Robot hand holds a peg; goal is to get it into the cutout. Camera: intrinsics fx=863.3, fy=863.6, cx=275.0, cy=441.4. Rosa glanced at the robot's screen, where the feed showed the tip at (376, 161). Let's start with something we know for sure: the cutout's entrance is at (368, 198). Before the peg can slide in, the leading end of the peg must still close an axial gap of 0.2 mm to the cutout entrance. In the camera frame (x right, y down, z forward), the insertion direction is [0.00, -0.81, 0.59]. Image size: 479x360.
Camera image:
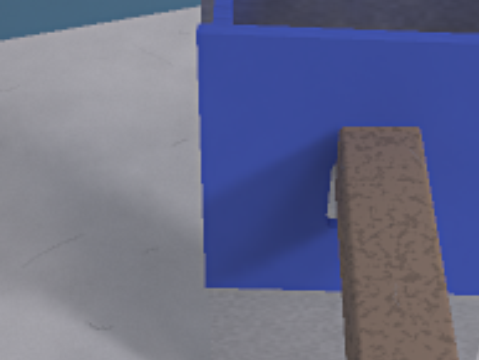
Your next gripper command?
Turn the peg 2° clockwise, as seen from its rear end. Move the peg 2.0 mm left and 7.6 mm to the far side. Then guide it straight in.
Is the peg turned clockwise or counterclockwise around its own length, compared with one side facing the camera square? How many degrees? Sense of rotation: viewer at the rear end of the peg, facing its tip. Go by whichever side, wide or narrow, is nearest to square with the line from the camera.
11° clockwise
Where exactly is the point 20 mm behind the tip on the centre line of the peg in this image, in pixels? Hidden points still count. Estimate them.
(385, 239)
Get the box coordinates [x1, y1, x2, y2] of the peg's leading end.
[334, 126, 421, 194]
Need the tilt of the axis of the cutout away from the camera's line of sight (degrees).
38
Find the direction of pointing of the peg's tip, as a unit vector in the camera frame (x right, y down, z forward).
[0.00, -0.81, 0.59]
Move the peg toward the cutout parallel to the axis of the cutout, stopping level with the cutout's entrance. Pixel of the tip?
(376, 161)
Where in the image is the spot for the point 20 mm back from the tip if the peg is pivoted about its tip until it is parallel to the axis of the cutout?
(385, 239)
